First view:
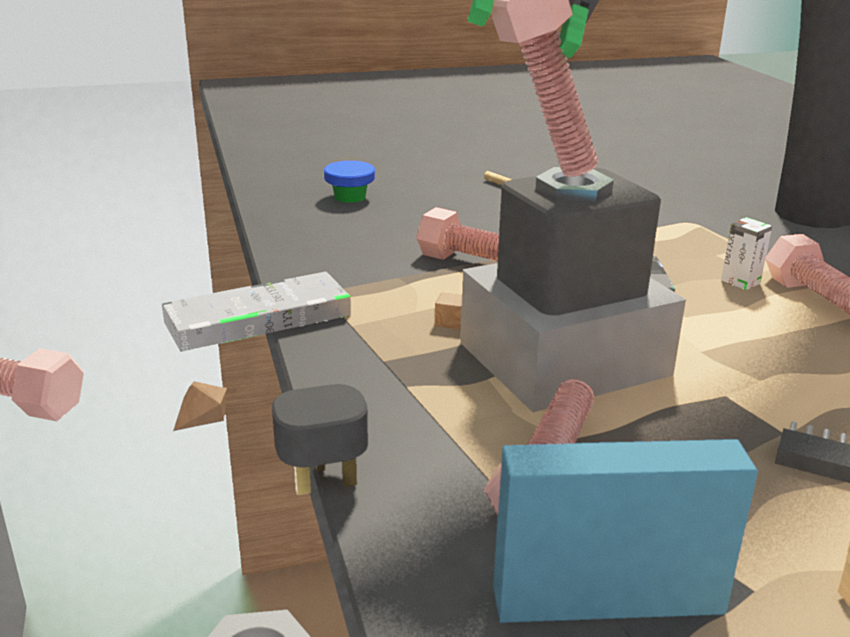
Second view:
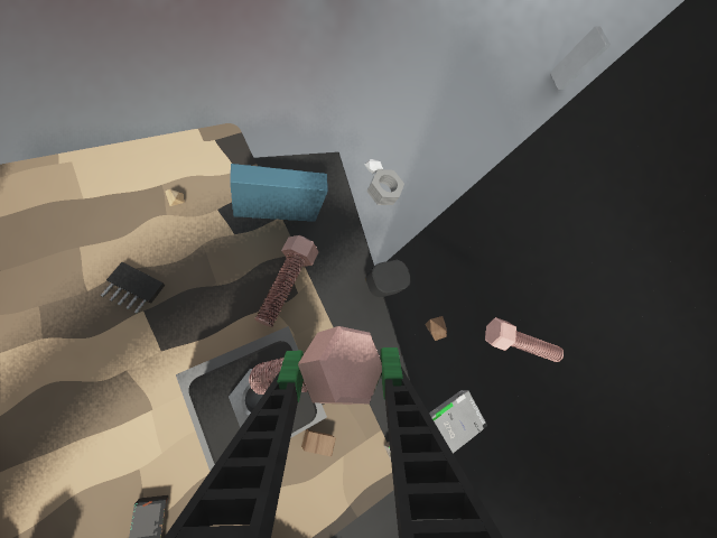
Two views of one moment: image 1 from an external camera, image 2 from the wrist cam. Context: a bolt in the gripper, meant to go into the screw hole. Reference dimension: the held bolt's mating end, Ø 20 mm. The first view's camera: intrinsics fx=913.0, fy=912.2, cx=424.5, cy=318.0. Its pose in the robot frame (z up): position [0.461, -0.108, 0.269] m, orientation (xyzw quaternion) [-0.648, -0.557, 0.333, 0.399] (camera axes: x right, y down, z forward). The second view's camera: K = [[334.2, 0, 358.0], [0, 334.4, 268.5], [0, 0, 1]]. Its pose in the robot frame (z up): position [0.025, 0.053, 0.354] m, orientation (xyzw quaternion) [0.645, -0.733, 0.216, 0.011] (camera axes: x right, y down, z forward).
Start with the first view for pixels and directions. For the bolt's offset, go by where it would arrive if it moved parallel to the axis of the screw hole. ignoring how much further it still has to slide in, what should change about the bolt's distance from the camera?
make it farther
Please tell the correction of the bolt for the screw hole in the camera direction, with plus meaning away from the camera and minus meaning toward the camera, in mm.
+12.0 mm
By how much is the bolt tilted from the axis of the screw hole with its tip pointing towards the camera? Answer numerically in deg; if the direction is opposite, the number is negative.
-7
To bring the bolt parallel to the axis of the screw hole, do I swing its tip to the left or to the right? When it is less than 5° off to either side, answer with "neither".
left
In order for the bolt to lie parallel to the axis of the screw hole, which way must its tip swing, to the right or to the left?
left
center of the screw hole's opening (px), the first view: (574, 178)
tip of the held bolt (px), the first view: (580, 167)
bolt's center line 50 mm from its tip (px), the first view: (551, 78)
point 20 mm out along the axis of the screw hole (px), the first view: (578, 141)
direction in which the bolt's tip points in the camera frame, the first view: [0.36, 0.80, 0.47]
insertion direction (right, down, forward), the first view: [-0.01, 0.89, 0.46]
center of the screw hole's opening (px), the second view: (261, 398)
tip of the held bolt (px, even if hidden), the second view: (263, 378)
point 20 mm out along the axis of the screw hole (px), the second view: (262, 400)
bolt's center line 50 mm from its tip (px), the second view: (303, 372)
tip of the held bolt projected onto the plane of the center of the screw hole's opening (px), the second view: (262, 378)
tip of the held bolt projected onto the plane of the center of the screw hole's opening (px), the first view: (578, 185)
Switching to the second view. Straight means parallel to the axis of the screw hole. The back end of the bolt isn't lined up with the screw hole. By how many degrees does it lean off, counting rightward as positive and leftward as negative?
+22°
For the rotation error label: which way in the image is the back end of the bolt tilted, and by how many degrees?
Right, 22°
